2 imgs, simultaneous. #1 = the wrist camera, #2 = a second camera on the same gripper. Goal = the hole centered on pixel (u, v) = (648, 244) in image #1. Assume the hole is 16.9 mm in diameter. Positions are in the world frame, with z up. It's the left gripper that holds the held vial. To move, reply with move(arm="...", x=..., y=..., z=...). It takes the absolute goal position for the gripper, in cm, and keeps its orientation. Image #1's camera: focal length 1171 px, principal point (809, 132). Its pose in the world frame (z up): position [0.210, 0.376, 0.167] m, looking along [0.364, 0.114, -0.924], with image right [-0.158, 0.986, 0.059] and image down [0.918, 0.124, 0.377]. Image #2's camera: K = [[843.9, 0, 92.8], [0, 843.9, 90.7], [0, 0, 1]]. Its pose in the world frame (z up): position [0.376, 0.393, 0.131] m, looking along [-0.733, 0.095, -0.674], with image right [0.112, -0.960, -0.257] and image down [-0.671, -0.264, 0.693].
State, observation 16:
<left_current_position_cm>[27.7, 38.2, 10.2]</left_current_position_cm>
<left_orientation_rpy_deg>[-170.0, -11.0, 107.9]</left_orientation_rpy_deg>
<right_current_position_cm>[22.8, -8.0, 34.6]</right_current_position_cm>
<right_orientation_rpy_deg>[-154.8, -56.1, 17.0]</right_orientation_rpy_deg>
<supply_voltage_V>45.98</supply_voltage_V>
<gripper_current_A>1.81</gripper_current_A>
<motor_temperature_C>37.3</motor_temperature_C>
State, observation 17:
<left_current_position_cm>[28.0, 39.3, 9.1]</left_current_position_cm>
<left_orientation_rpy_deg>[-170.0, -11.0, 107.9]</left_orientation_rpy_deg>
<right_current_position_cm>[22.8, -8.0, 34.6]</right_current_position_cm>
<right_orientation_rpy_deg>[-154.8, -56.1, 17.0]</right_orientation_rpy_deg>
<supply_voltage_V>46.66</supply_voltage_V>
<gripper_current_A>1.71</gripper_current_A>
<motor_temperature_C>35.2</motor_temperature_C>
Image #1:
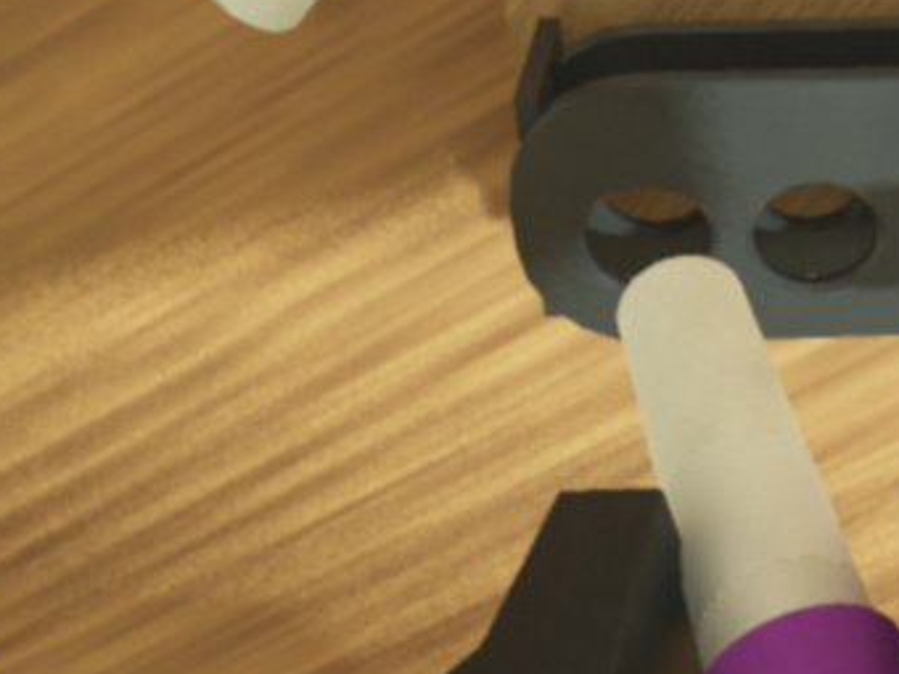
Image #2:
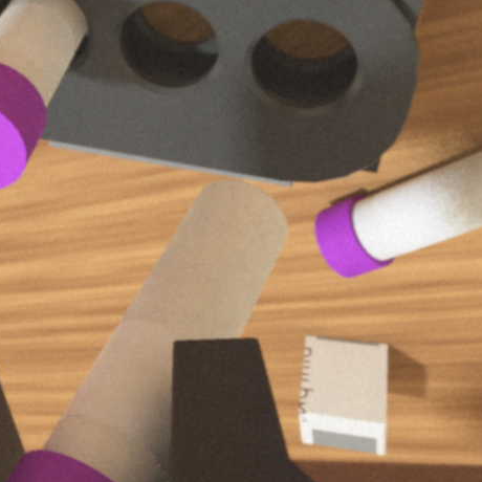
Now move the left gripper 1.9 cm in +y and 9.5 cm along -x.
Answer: move(arm="left", x=18.5, y=41.2, z=9.1)
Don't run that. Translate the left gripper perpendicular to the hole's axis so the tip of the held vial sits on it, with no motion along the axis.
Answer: move(arm="left", x=29.1, y=38.9, z=8.9)
